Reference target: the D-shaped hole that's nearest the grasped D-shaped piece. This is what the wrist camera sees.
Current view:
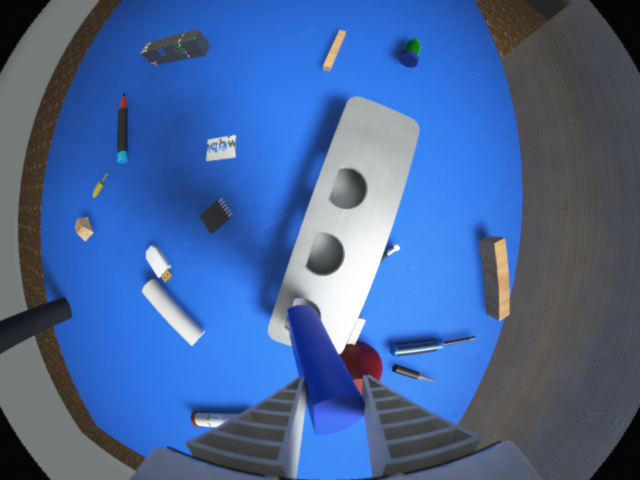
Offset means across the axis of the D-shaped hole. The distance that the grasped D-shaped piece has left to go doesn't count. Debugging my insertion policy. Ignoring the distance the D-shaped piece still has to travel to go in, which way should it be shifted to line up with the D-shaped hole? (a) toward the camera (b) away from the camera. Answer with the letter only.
b
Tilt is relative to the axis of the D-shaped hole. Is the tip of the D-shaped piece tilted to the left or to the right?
The tip is tilted to the left.
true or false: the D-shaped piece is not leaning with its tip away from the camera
true
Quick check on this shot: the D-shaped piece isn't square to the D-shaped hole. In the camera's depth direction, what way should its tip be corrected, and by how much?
Away from the camera, 4°
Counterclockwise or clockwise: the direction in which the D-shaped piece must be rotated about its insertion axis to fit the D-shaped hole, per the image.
clockwise
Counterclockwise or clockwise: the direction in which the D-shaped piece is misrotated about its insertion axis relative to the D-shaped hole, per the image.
counterclockwise
